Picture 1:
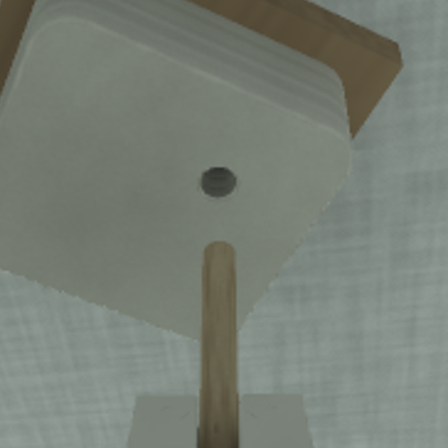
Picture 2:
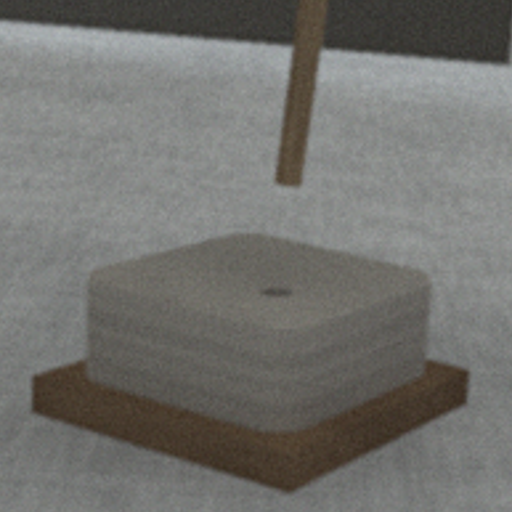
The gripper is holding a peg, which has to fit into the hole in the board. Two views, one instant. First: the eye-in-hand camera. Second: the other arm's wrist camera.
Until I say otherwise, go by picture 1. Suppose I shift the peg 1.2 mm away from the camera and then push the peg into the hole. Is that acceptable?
Not yet. Tilt the peg's back end 5° away from the camera, pivoting on its tip. Then make that move, and guide it straight in.
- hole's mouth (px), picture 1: (218, 184)
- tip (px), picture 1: (218, 255)
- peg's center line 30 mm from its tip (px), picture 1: (218, 412)
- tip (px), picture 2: (287, 183)
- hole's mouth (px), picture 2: (274, 291)
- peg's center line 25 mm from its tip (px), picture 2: (311, 15)
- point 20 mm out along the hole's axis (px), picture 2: (281, 163)
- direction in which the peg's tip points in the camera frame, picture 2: [-0.18, 0.91, 0.38]
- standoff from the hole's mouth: 17.0 mm
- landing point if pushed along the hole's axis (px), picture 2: (282, 291)
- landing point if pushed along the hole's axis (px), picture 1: (218, 177)
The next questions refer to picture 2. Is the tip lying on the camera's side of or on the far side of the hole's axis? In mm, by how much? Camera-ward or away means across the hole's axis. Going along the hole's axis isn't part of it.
camera's side, 0.2 mm
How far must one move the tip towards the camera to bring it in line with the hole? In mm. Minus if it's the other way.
-0.2
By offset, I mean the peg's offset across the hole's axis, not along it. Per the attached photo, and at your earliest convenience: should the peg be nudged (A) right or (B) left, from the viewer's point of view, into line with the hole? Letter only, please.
B
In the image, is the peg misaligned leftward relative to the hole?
No
